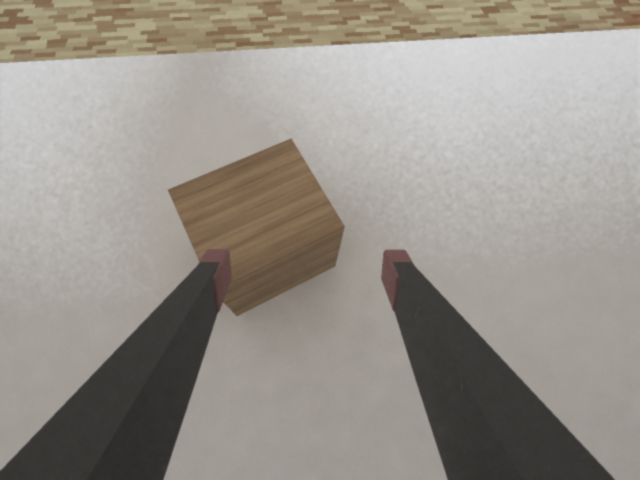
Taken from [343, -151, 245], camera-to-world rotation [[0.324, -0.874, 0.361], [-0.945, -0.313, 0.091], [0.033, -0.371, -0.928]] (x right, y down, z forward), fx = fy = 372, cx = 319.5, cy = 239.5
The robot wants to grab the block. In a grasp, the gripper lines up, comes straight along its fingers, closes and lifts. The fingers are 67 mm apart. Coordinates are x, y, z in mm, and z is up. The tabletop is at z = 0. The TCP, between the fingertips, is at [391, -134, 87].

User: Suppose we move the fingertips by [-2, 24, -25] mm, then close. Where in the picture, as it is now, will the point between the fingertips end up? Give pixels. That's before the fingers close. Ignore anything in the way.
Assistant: [260, 268]

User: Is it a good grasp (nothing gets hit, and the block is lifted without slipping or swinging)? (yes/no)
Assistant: no

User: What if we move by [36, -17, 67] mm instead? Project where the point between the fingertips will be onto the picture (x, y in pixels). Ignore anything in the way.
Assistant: [399, 110]

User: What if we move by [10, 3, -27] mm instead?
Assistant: [308, 261]

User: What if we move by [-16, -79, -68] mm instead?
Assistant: [426, 370]

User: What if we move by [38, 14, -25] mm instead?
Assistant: [306, 208]
